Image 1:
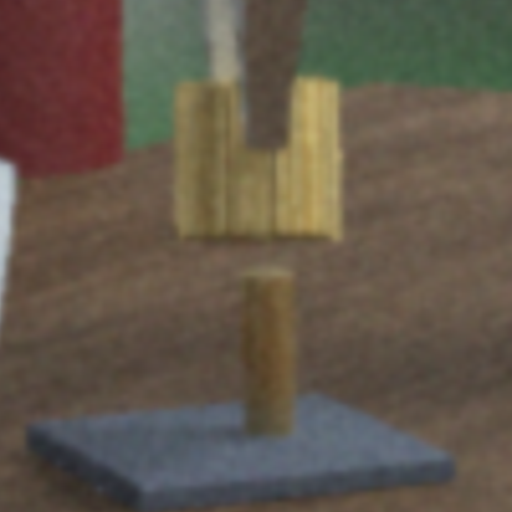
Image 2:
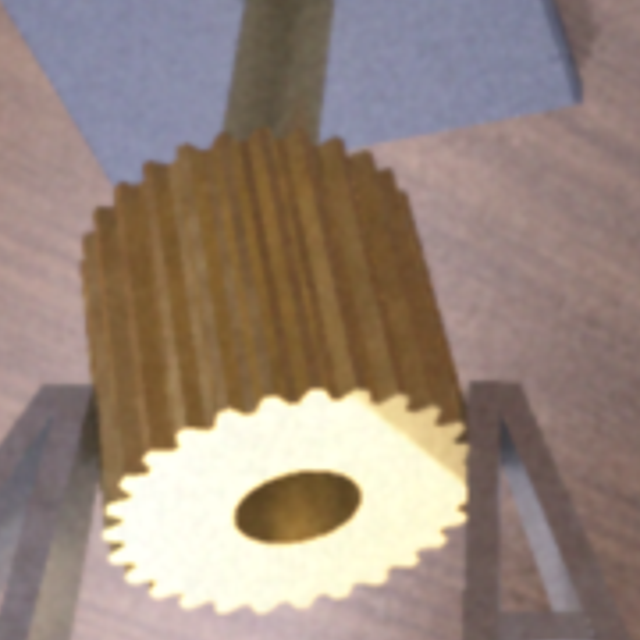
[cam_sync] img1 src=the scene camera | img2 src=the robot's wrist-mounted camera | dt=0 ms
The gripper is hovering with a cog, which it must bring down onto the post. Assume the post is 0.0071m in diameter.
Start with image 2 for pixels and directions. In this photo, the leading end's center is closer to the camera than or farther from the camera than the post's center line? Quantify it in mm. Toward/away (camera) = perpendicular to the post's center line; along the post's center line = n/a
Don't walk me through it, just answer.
1.2 mm closer

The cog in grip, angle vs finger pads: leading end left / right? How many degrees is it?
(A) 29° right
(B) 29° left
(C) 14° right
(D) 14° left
D

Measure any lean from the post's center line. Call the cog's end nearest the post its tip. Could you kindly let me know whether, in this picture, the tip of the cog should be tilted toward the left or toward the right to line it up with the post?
The tip should be tilted toward the right.

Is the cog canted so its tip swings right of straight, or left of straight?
Left
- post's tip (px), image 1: (267,273)
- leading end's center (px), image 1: (258,237)
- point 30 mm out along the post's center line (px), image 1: (266,56)
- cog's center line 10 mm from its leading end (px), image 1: (257,165)
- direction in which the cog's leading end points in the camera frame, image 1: [0.01, 1.00, -0.03]
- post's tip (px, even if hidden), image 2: (260,206)
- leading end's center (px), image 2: (249,246)
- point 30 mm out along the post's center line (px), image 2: (205,584)
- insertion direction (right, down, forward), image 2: [0.00, -0.68, 0.73]
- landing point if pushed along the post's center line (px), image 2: (257,193)
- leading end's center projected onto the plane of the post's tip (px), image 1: (258,273)

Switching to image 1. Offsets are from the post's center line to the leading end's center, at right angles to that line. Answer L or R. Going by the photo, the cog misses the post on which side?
L
